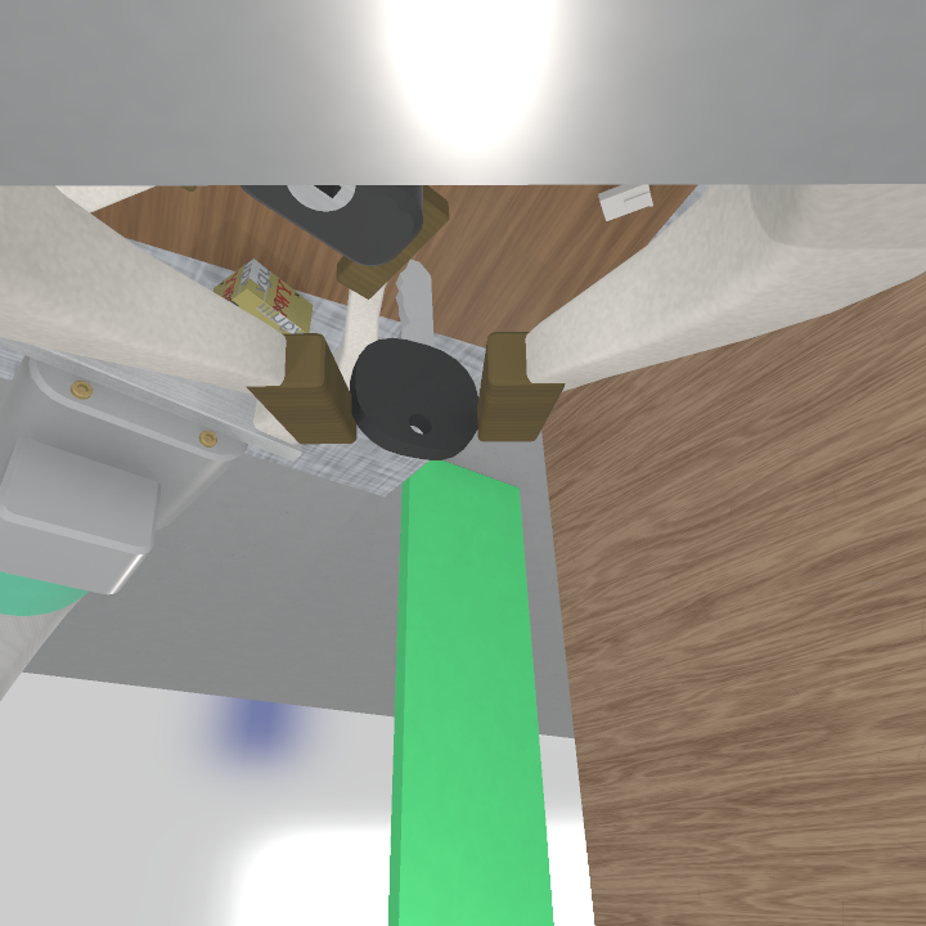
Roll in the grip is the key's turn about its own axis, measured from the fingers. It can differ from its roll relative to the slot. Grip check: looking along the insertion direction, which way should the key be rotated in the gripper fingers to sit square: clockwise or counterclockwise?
Counterclockwise

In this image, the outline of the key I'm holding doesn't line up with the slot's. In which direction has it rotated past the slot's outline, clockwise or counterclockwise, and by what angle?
Counterclockwise, 18.5°.

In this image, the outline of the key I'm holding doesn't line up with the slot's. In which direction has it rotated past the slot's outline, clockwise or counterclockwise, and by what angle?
Counterclockwise, 18.5°.

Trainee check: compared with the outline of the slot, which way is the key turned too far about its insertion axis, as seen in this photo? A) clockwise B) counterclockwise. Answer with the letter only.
B

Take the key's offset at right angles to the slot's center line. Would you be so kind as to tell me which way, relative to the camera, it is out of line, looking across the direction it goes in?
Away from the camera

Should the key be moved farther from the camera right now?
No

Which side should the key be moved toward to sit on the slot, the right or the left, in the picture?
left

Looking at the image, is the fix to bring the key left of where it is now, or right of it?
The fix is to bring it left.

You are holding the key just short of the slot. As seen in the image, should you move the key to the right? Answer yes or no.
No
